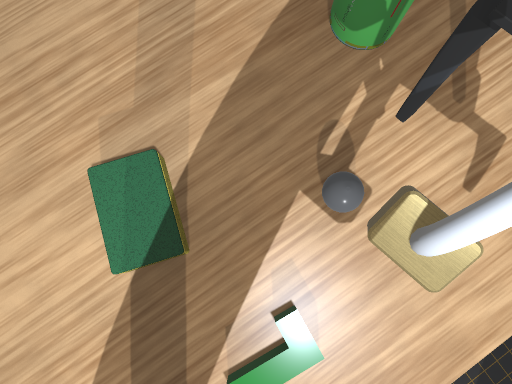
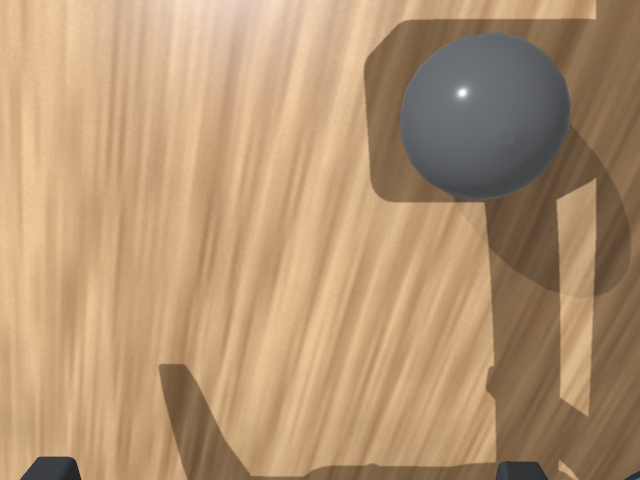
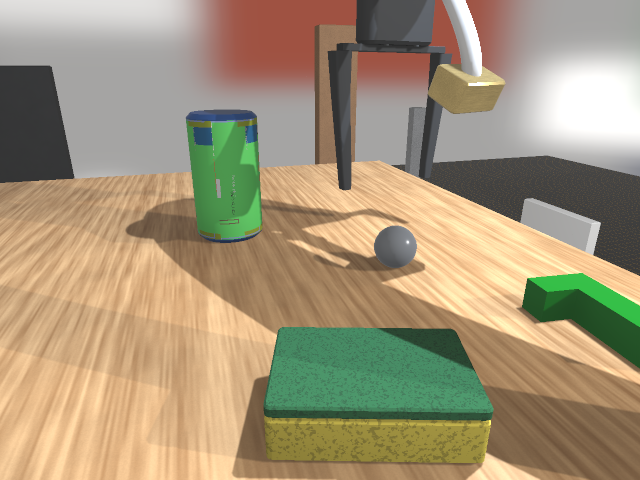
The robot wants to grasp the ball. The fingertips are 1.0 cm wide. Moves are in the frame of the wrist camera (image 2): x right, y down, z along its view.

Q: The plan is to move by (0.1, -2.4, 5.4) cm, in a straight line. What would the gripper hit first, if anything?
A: The table
